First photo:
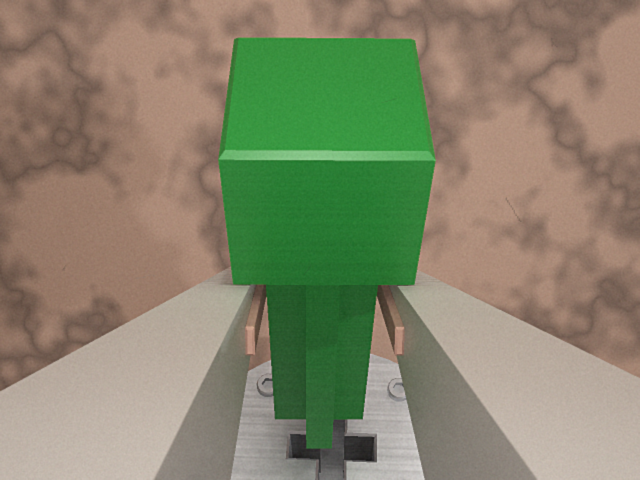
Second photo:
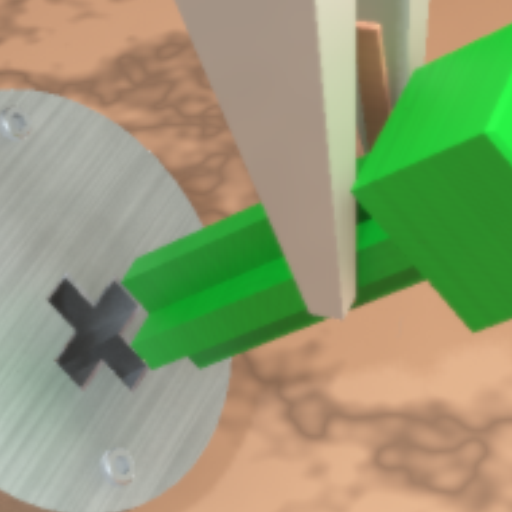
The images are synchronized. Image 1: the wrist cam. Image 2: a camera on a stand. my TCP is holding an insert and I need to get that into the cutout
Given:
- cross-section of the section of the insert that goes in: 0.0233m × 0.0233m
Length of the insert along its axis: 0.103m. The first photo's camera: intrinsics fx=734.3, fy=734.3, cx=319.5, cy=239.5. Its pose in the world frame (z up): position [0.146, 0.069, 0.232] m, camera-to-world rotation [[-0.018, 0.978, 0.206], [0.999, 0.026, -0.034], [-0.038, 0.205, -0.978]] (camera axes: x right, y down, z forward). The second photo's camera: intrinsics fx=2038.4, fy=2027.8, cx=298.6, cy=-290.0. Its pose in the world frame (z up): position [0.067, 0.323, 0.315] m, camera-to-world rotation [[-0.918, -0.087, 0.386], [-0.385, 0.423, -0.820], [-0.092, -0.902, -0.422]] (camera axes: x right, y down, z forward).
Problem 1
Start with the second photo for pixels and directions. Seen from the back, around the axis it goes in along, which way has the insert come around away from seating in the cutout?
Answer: Counterclockwise
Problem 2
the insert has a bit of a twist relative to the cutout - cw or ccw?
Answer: ccw
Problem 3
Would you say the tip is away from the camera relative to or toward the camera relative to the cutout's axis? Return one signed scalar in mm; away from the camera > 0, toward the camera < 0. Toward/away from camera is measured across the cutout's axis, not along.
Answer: 5.2
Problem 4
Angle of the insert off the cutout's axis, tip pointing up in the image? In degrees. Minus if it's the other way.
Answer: 4
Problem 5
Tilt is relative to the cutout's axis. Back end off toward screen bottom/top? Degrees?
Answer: Toward screen bottom, 4°
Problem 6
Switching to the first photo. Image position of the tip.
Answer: [318, 408]
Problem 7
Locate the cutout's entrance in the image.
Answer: [331, 446]
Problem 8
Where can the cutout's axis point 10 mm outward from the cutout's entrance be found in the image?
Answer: [331, 431]
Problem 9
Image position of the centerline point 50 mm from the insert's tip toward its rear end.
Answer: [321, 291]
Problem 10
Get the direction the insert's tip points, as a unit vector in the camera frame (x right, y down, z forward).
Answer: [-0.01, 0.68, 0.74]
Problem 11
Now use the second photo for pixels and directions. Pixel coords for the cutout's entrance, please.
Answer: [99, 331]
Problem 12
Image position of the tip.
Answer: [167, 314]
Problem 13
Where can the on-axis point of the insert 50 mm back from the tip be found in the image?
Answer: [350, 236]
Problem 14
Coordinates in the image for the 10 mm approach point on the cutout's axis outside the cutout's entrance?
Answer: [130, 314]
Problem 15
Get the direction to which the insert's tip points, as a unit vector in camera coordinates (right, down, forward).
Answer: [-0.68, 0.45, 0.58]
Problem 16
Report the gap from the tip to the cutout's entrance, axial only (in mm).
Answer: 13.4 mm
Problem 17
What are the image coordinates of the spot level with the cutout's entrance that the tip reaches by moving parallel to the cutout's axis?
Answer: [125, 337]
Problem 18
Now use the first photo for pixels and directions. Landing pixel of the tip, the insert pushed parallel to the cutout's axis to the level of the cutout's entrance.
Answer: [319, 429]
